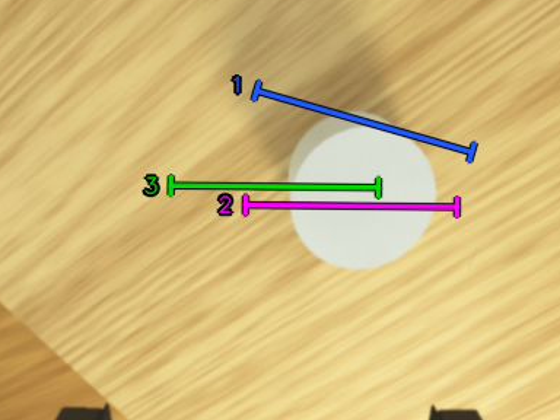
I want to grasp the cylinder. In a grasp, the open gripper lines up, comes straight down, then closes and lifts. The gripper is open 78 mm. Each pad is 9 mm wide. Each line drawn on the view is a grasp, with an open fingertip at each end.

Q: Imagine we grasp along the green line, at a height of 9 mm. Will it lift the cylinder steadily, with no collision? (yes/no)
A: no
